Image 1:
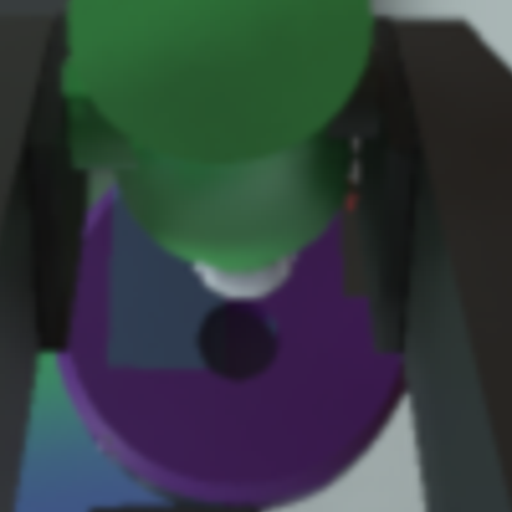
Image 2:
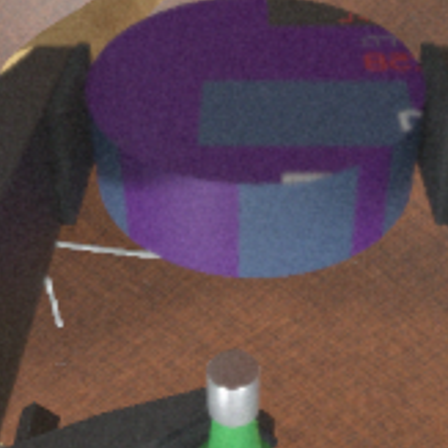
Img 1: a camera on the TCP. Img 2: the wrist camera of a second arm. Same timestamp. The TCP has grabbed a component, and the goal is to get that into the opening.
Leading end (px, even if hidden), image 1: [244, 249]
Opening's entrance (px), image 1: [238, 340]
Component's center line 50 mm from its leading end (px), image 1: [222, 39]
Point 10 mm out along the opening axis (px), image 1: [239, 322]
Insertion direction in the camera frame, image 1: [-0.02, 0.33, 0.94]
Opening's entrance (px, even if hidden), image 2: [230, 170]
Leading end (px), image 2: [233, 368]
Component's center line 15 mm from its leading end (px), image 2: [234, 425]
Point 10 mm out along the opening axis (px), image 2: [231, 223]
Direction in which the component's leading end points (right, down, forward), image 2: [0.00, -0.84, -0.54]
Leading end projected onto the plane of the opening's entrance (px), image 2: [228, 170]
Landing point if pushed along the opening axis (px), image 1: [238, 342]

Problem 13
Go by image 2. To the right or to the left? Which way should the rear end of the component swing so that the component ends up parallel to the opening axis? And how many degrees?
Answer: 0°

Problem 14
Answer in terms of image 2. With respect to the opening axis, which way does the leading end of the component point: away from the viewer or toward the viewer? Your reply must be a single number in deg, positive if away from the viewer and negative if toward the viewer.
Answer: 2

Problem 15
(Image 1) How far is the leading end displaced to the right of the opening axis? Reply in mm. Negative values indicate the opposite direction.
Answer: 0.0

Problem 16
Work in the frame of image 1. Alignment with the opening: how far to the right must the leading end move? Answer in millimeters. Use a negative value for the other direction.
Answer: 0.0
